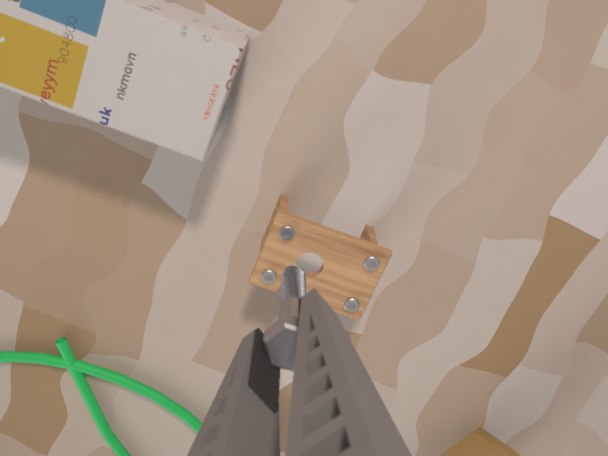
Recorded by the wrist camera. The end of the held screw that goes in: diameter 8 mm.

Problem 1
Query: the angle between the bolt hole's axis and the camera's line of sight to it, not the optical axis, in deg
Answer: 26
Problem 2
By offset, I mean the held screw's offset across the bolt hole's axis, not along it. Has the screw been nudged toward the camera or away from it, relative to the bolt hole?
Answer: Toward it
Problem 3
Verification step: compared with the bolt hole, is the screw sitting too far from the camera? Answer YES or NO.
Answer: NO
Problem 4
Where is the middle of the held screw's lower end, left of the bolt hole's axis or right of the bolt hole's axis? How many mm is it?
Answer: 5.4 mm left
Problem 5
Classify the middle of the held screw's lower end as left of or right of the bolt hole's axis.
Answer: left
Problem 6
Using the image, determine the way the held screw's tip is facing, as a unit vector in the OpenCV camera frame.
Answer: [0.00, -0.31, 0.95]
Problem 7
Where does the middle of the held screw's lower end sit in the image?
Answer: [293, 275]
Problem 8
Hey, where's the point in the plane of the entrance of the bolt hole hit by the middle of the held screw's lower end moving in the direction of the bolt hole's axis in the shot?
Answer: [293, 259]
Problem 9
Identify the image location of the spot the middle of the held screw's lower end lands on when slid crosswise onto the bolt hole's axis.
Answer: [310, 281]
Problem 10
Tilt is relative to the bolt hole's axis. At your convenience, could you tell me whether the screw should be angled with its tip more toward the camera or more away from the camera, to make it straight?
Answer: Toward
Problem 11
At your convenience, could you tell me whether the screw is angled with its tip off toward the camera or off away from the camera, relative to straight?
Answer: Away
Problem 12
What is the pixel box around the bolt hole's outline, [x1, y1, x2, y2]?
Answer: [295, 252, 323, 277]
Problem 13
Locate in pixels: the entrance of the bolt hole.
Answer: [309, 265]
